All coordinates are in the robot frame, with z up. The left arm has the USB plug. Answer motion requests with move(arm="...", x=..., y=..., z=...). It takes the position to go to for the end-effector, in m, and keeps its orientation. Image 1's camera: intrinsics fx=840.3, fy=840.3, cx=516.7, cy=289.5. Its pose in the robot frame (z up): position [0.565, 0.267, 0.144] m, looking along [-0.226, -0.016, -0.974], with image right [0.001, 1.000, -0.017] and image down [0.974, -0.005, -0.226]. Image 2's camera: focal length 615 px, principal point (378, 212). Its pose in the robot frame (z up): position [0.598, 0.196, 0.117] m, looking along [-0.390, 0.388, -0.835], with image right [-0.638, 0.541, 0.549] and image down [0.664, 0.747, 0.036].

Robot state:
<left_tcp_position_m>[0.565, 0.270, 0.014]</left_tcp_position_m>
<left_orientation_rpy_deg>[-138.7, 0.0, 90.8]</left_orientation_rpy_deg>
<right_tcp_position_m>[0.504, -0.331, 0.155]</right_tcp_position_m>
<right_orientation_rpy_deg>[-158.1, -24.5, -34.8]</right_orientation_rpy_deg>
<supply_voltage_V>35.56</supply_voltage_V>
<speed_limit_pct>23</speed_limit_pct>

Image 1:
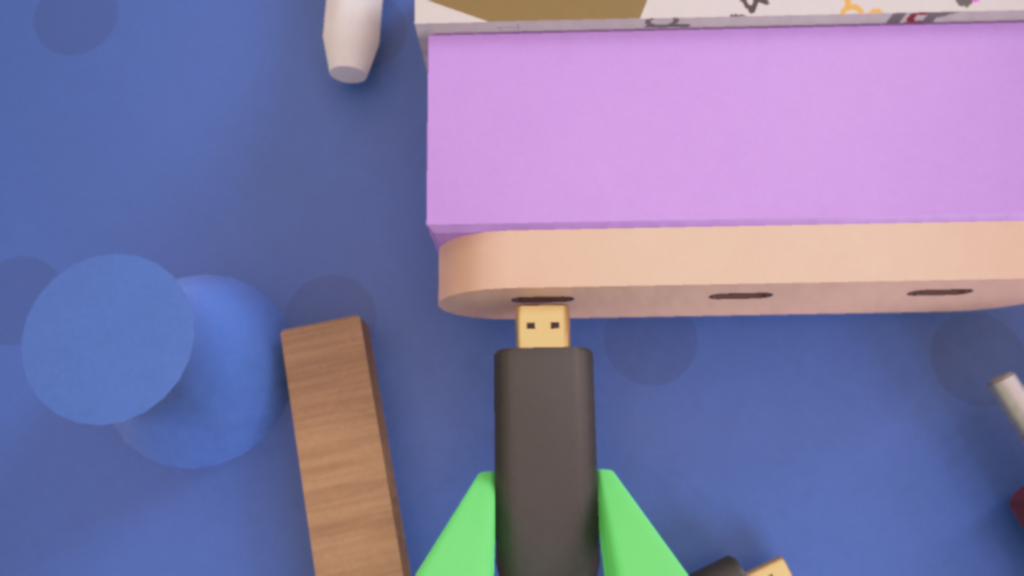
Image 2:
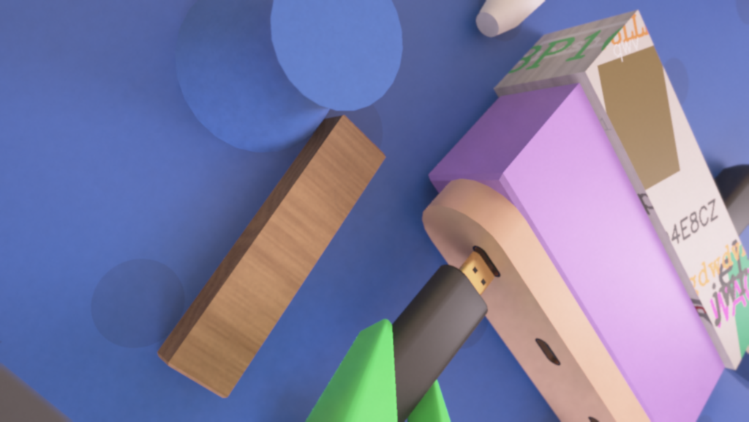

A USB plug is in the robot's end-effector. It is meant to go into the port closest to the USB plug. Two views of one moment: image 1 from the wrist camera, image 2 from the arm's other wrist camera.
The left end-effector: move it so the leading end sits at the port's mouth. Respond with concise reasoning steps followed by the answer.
Now at [0.565, 0.270, 0.014]
Move by [-0.001, 0.000, 0.000]
x: 0.565 - 0.001 = 0.564
y: 0.270 + 0.000 = 0.270
z: 0.014 + 0.000 = 0.014
So: move(arm="left", x=0.564, y=0.270, z=0.014)
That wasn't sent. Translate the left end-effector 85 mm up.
move(arm="left", x=0.565, y=0.270, z=0.099)
